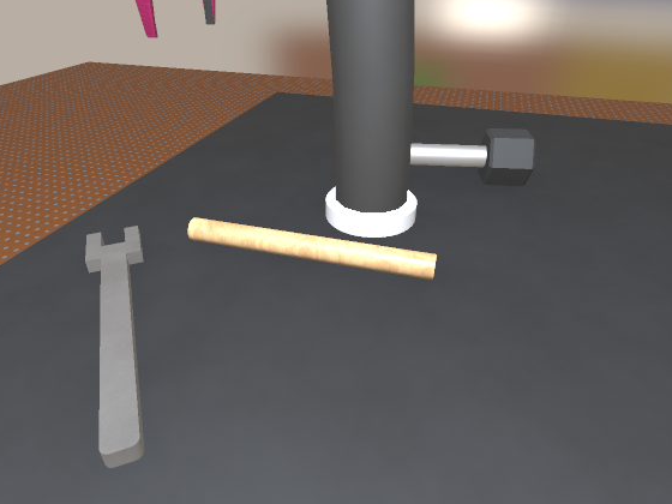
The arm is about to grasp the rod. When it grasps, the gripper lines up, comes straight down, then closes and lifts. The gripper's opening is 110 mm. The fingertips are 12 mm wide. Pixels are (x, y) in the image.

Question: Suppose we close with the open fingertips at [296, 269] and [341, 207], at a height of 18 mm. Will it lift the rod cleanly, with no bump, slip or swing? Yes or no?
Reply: No
